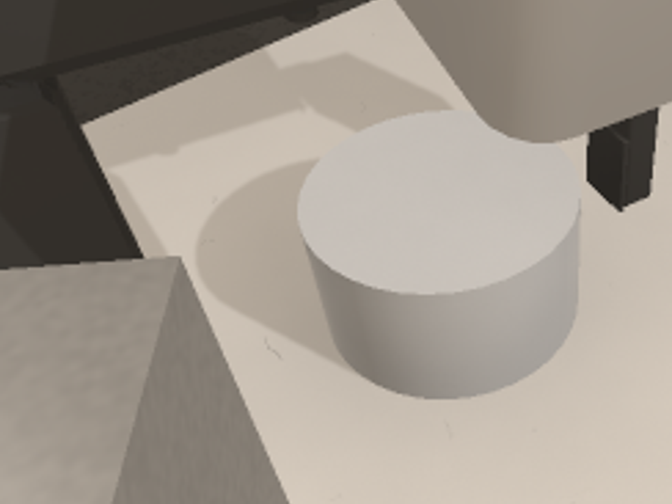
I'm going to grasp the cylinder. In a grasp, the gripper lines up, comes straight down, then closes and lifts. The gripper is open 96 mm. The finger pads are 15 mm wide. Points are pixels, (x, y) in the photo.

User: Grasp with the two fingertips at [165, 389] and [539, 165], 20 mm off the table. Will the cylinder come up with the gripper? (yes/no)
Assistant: yes
